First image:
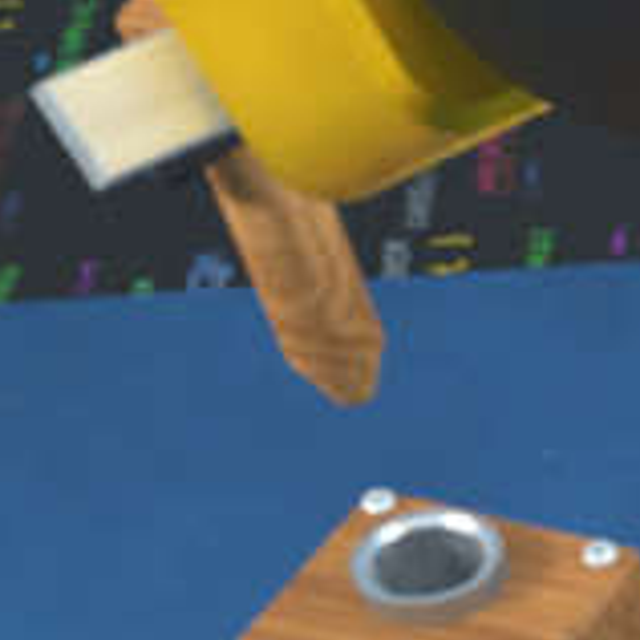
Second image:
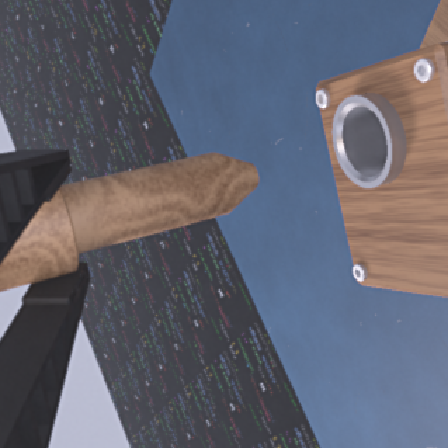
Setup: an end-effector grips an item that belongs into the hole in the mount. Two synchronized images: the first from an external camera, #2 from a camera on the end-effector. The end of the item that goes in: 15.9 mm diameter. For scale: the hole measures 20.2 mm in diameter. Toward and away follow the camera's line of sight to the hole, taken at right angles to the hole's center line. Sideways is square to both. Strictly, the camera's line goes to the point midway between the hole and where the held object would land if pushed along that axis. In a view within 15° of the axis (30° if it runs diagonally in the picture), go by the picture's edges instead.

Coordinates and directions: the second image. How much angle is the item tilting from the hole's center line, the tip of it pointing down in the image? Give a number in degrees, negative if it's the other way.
1

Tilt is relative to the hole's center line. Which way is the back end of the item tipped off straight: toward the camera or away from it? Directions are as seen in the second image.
The back end is tipped away from the camera.

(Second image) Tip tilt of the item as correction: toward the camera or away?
As correction, the tip should be tilted 2° away from the camera.
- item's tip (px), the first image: (354, 394)
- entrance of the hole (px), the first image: (426, 555)
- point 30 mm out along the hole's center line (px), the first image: (373, 416)
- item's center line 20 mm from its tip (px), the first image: (311, 289)
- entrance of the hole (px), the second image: (360, 142)
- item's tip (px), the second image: (252, 175)
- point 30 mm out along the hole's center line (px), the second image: (270, 165)
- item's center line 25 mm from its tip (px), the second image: (161, 197)
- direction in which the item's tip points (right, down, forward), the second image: [0.85, -0.26, 0.46]
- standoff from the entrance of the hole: 0.035 m
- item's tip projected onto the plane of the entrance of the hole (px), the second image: (359, 147)
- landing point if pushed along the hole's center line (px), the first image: (417, 558)
